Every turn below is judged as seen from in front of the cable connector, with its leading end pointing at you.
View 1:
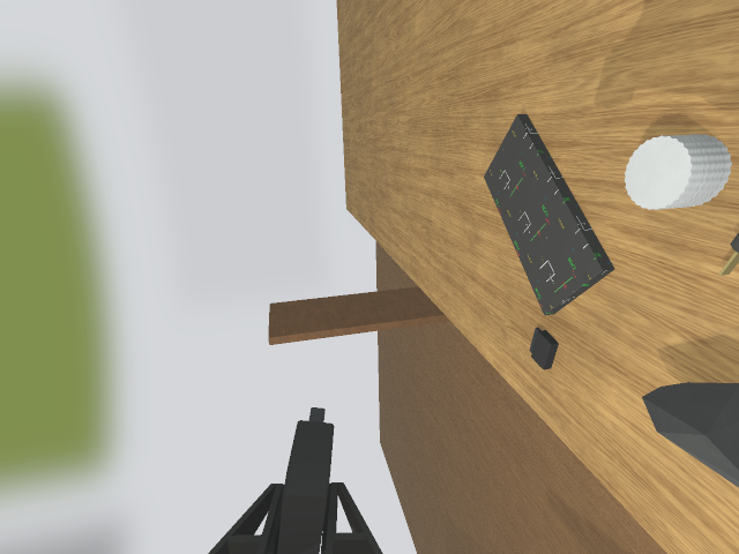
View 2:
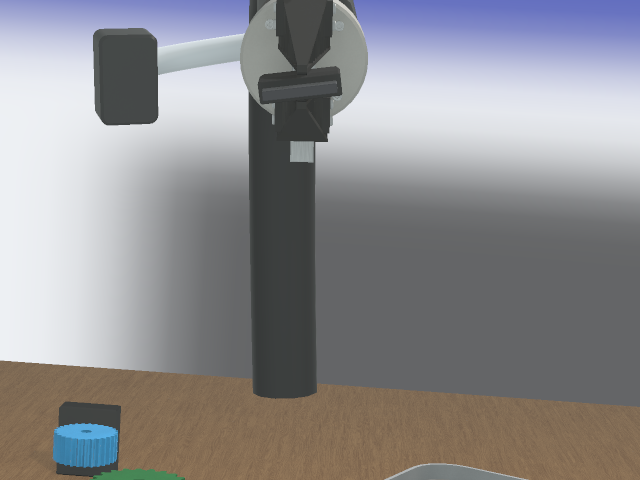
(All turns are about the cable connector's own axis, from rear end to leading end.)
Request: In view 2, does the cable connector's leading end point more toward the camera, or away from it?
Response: Toward

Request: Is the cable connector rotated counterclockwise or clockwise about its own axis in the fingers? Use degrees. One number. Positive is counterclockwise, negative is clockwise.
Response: 8
